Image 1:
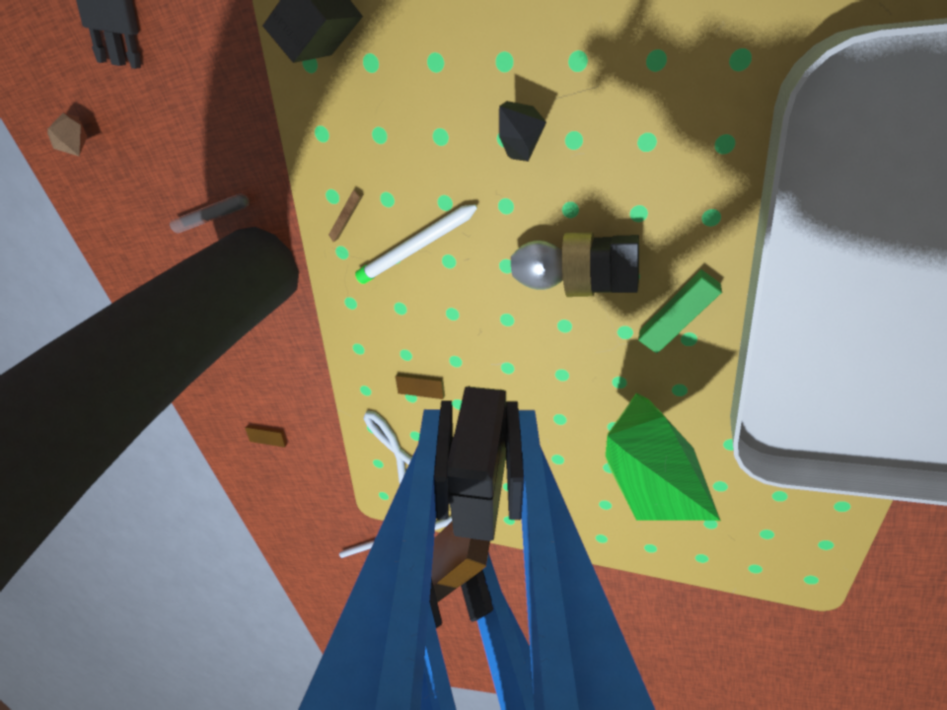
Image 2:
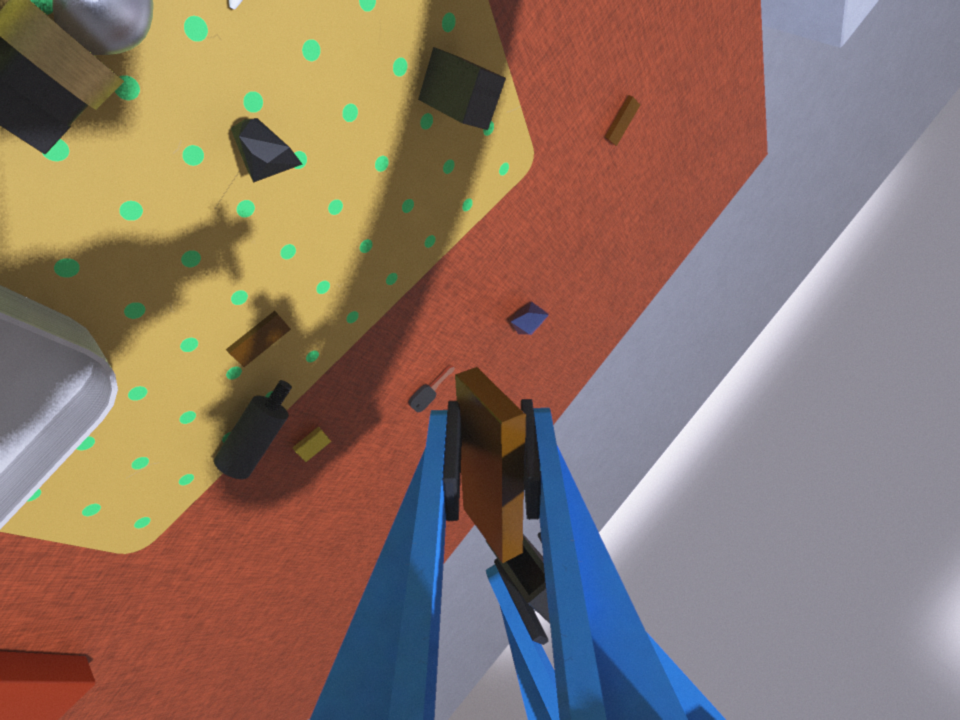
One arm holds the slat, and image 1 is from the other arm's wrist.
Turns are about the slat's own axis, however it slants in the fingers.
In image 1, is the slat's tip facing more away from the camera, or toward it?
toward

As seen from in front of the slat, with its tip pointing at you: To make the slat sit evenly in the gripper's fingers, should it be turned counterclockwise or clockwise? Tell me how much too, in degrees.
counterclockwise, 30.1 degrees
